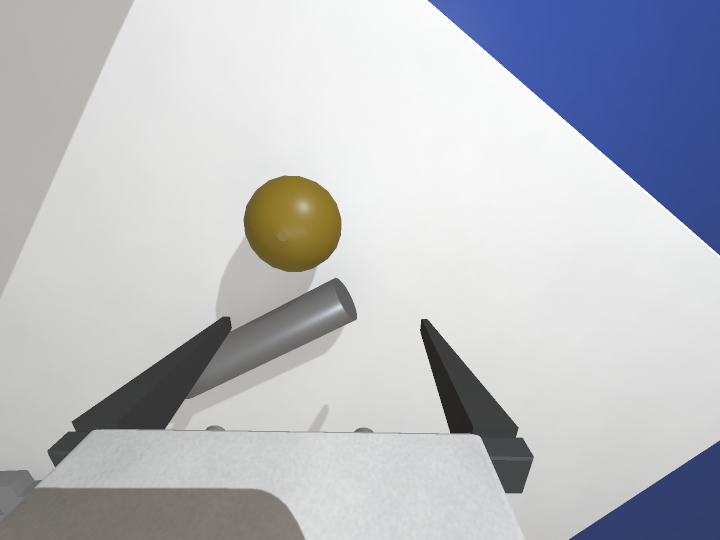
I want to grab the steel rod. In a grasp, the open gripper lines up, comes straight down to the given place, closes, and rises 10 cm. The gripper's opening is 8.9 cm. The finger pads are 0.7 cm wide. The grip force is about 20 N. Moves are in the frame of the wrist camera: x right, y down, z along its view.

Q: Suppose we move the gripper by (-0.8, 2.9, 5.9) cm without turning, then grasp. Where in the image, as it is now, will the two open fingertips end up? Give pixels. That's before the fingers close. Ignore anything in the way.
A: (259, 349) and (390, 350)

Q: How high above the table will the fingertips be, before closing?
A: 1.4 cm

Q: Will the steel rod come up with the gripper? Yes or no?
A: No
